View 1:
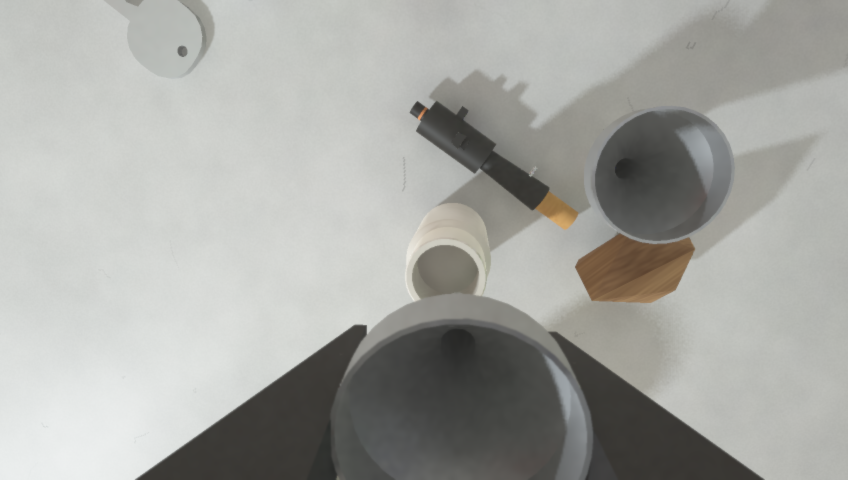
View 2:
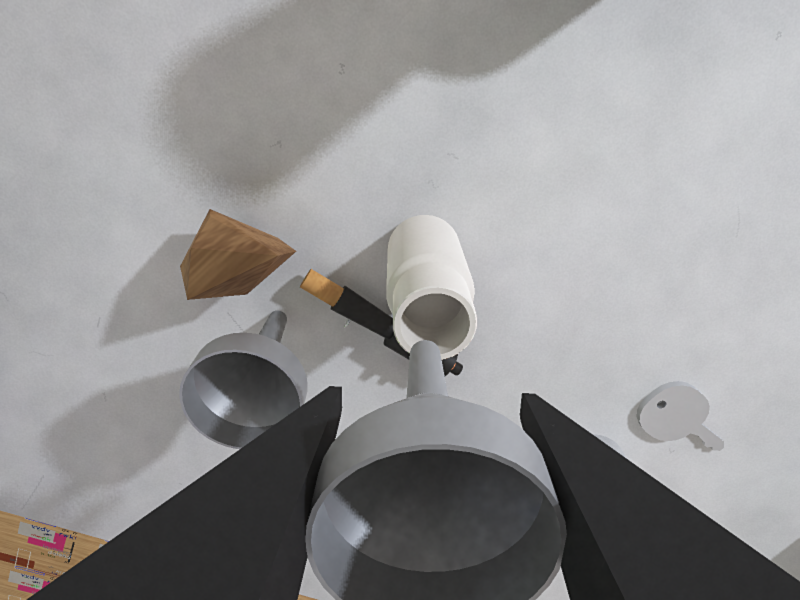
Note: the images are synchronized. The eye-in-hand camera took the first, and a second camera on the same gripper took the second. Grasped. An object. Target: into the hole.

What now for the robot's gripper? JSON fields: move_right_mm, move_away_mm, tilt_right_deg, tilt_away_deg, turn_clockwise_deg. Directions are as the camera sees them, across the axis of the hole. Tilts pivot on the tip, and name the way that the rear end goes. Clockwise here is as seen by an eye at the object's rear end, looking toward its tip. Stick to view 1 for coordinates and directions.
{"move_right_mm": -3.8, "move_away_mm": -1.6, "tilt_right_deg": -2, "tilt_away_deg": -1, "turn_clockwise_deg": 0}
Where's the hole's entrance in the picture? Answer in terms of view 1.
(445, 277)
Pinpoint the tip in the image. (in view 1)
(457, 306)
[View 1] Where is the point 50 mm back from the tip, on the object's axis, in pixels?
(458, 425)
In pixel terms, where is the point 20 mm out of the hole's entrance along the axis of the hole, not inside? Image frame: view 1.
(441, 300)
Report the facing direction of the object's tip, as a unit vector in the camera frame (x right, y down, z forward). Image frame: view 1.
[0.06, -0.22, 0.97]
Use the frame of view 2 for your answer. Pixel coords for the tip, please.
(425, 353)
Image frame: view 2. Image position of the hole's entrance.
(435, 324)
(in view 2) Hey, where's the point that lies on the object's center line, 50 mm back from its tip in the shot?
(434, 524)
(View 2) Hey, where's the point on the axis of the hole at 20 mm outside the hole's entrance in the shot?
(441, 365)
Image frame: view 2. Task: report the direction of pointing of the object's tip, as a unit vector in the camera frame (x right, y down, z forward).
[0.02, -0.41, 0.91]
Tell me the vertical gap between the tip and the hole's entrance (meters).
0.0178 m
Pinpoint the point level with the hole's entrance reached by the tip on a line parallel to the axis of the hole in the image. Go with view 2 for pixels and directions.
(421, 318)
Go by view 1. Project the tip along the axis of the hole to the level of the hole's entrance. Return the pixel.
(458, 285)
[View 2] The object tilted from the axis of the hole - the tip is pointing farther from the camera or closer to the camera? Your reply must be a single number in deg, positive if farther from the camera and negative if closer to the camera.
1
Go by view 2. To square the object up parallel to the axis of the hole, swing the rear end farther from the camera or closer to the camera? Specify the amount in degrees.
farther, 1°
